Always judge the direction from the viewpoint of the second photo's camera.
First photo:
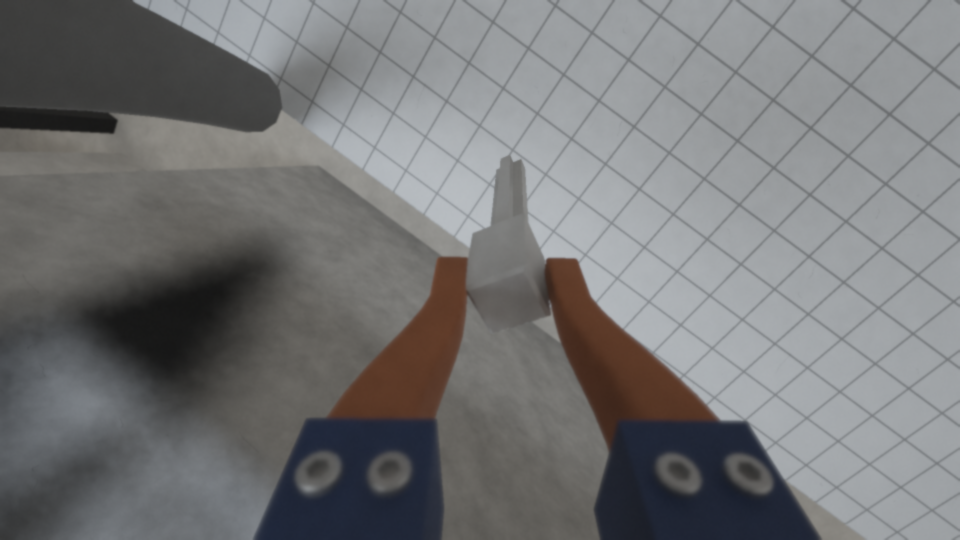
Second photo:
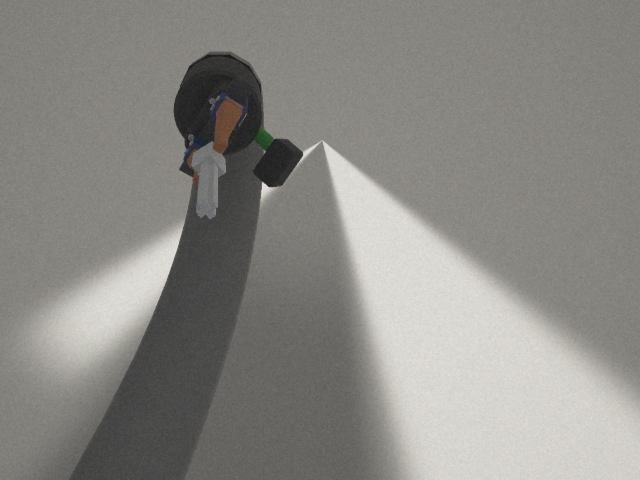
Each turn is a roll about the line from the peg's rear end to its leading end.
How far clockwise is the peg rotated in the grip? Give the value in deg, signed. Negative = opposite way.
+25.8

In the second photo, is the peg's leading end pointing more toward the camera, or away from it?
toward

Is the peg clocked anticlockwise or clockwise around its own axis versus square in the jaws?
clockwise
